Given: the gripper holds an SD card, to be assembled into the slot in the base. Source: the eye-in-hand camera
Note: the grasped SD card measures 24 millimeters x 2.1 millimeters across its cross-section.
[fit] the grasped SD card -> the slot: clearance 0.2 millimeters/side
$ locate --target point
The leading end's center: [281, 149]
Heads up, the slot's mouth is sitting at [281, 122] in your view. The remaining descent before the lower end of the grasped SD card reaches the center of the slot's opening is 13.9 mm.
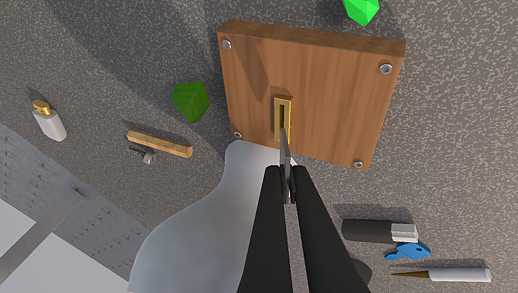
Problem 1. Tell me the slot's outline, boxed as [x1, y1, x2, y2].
[279, 104, 284, 139]
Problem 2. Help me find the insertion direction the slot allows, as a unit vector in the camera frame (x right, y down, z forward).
[0.37, -0.67, 0.65]
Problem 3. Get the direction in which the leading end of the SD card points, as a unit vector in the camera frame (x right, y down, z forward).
[0.00, -0.43, 0.90]
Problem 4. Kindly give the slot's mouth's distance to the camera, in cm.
16.5 cm
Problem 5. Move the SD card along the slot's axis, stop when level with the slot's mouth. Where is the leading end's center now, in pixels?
[290, 132]
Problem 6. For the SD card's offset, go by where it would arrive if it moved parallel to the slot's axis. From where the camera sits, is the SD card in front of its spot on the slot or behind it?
behind
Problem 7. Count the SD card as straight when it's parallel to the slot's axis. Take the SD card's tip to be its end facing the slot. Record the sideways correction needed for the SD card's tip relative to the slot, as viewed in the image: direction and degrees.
Right, 14°
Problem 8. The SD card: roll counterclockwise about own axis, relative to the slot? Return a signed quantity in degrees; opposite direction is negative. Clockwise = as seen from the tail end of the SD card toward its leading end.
1
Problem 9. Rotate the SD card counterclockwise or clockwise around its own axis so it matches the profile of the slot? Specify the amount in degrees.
clockwise, 1 degree
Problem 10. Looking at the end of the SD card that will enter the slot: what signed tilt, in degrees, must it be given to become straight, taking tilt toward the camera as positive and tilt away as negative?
26°
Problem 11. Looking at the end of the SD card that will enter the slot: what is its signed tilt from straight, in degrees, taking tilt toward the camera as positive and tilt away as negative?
-26°
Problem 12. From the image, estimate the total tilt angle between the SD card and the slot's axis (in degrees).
29 degrees
